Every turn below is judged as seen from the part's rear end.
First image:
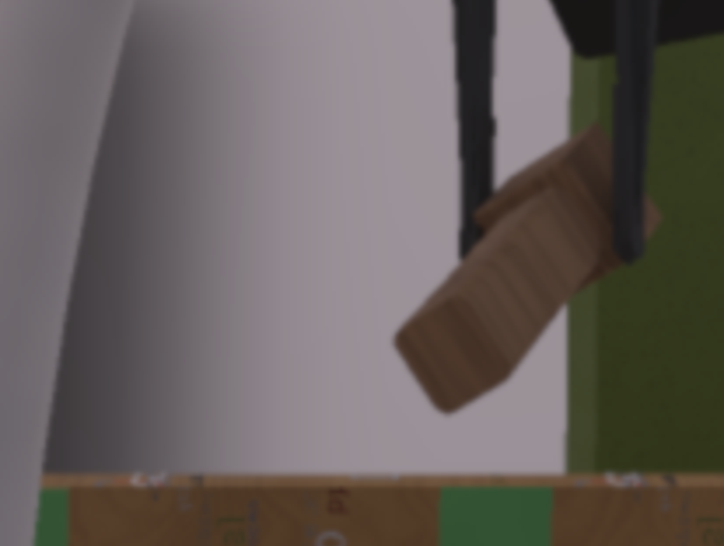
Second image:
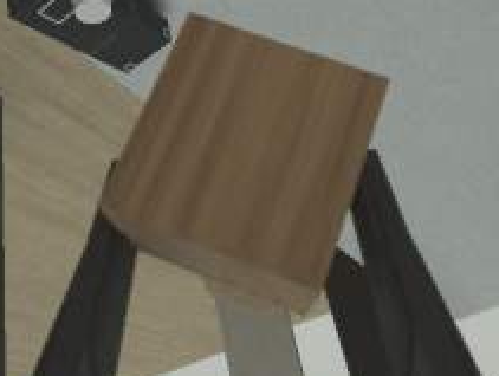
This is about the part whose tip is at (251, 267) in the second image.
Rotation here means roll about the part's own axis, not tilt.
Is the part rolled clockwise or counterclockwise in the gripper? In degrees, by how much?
23° clockwise
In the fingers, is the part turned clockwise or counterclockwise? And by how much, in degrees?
23° clockwise
